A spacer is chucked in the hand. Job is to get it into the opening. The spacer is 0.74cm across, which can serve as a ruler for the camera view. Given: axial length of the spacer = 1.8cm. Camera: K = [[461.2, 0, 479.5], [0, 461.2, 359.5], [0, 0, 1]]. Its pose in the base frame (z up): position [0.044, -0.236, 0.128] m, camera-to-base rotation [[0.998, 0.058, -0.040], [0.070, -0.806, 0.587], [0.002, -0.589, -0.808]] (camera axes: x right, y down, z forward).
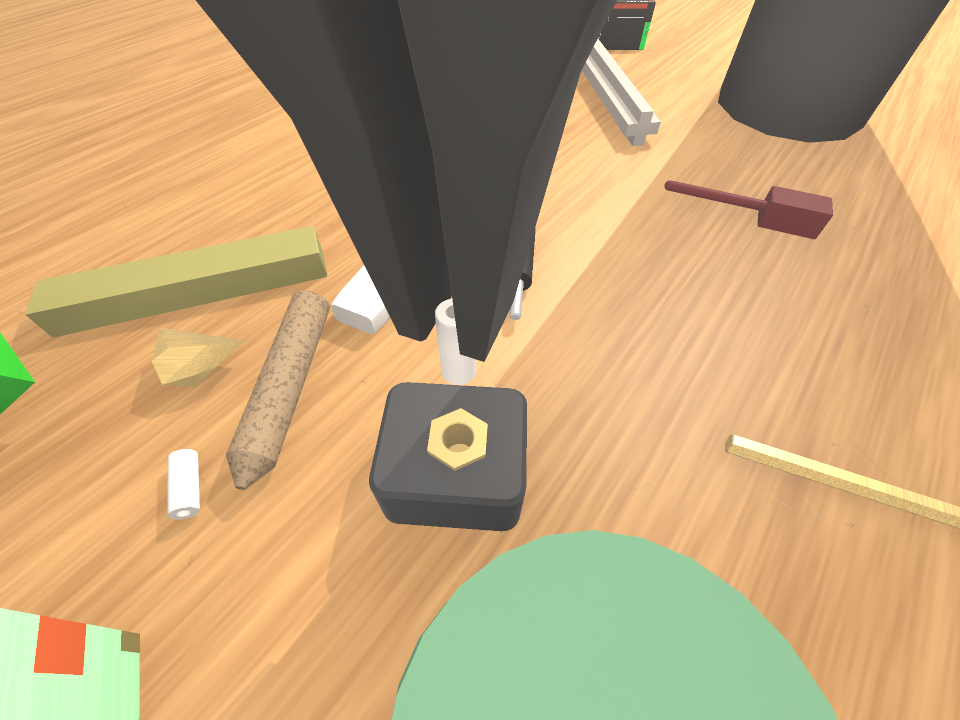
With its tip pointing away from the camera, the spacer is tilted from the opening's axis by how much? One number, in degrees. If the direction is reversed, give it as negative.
-2
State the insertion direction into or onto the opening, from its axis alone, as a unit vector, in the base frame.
[0.00, 0.00, -1.00]
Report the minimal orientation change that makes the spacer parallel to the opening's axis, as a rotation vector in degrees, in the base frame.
[2, 0, 0]
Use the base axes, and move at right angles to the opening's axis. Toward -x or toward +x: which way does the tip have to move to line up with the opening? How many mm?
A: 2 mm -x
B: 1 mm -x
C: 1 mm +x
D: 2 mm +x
B
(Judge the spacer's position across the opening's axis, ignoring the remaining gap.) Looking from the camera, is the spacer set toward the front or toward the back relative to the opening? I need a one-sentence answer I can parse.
It is set toward the back.
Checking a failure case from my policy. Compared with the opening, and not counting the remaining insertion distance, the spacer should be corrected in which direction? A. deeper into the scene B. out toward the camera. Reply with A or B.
B
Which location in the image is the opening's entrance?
(457, 436)
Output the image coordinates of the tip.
(458, 370)
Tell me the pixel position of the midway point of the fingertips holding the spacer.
(457, 321)
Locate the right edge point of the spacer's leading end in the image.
(476, 369)
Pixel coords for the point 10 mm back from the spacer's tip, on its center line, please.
(456, 339)
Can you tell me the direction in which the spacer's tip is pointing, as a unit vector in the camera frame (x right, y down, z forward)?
[0.00, 0.62, 0.79]
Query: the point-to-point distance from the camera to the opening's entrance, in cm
11.8 cm
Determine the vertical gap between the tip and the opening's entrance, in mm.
25
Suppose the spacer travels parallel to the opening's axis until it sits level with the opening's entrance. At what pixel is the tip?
(462, 426)
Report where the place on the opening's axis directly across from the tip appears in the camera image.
(453, 382)
